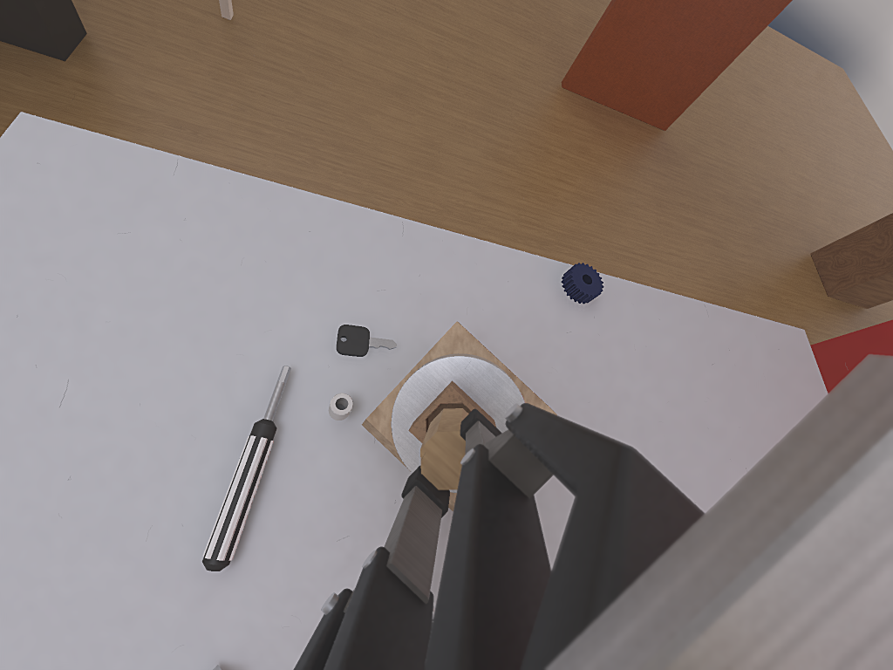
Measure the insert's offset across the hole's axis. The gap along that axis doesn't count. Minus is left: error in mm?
0.9 mm
